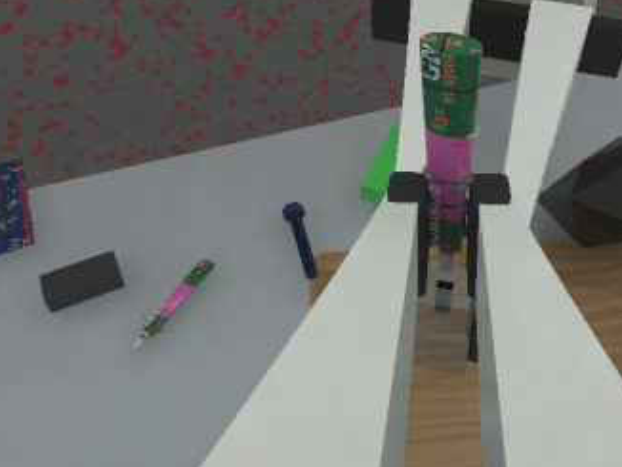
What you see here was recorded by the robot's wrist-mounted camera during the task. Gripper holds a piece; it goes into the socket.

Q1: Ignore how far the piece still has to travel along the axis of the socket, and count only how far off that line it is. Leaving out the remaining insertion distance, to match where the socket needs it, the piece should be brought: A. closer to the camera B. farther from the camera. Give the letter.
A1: B
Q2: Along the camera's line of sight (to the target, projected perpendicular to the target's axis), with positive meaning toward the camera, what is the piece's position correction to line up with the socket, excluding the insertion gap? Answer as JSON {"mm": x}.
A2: {"mm": -1.0}
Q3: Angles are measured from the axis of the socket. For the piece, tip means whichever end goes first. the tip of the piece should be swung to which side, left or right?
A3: left
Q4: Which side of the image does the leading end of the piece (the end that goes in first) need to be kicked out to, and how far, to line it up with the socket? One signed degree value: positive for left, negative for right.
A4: 3°
